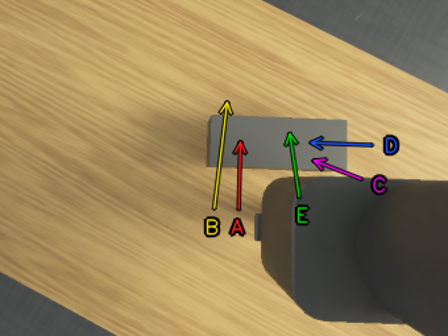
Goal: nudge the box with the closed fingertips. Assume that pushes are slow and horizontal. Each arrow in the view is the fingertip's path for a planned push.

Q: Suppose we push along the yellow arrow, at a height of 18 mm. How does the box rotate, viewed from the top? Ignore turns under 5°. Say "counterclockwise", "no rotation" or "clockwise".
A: clockwise
